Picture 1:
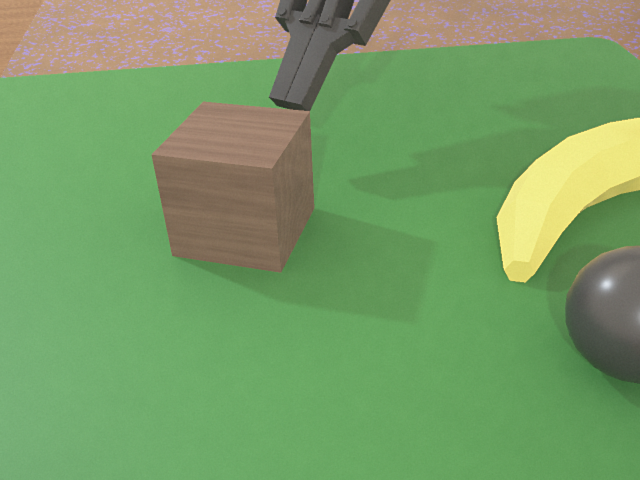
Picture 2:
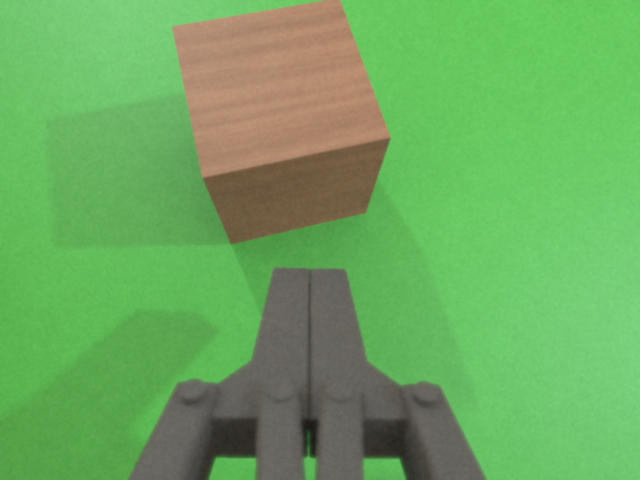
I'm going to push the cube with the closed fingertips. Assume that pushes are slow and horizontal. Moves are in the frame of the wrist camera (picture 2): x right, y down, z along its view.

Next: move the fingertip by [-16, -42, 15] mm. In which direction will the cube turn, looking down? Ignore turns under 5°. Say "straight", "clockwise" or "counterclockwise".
clockwise

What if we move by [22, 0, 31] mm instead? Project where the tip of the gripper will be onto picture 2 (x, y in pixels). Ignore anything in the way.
[378, 275]

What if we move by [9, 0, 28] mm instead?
[337, 276]
